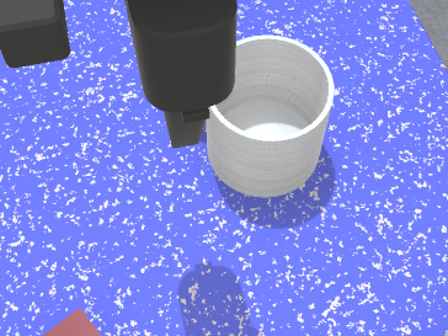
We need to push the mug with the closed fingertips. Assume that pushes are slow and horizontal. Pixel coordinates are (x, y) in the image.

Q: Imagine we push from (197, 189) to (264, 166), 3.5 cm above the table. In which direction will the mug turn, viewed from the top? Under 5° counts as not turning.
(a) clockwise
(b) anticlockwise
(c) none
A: b
